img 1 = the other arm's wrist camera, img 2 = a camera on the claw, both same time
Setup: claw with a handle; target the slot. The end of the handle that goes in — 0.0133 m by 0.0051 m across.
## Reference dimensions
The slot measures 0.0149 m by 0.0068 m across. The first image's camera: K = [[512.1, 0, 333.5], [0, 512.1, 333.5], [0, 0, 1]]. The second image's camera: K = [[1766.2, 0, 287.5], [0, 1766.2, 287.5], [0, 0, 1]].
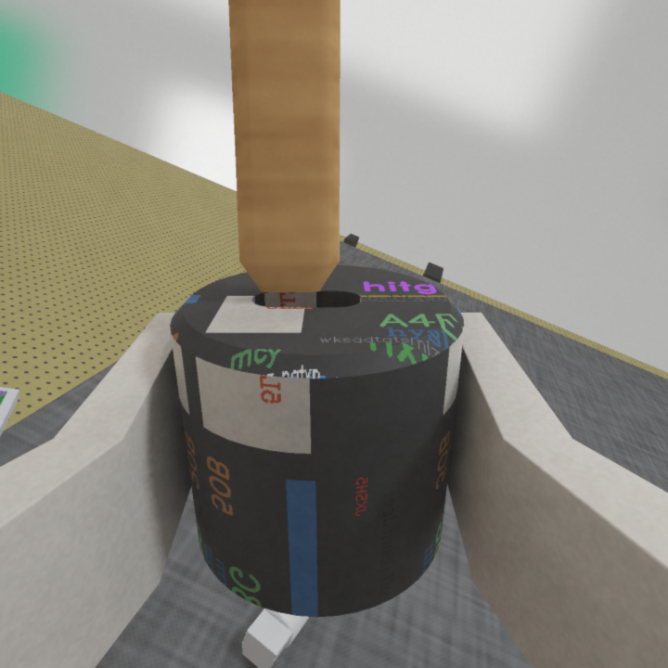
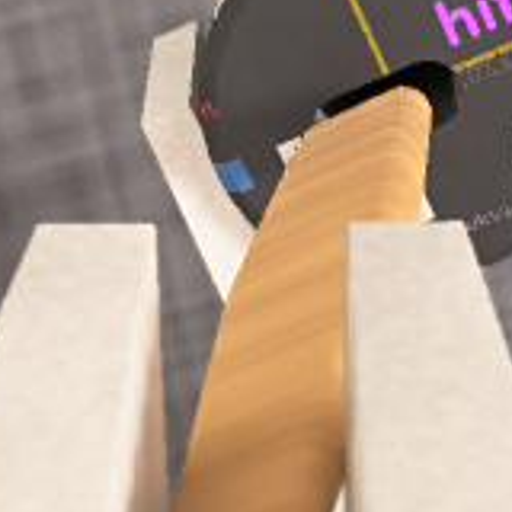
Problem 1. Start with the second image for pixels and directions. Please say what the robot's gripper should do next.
Swing the handle's rear end 3.2° right and 8.3° away from the camera, pivoting on its leading end. Turn it 2.1° clockwise, as seen from its rear end. Move the handle 2 mm right and 1 mm toward the camera. Then slide it straight in.

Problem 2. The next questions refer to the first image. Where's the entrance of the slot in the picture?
[306, 298]

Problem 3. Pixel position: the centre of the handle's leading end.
[290, 290]

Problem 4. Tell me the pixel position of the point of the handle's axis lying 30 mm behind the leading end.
[285, 44]

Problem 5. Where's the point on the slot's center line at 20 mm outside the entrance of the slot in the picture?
[303, 141]

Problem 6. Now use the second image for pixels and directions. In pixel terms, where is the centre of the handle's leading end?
[365, 125]

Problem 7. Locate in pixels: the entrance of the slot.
[387, 111]

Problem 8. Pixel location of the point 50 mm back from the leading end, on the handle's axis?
[325, 265]

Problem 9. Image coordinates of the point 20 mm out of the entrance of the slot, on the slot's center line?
[391, 187]

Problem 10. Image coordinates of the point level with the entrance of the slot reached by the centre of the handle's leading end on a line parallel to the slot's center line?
[365, 121]

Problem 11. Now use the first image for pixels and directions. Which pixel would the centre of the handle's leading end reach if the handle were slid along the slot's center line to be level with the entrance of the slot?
[290, 298]
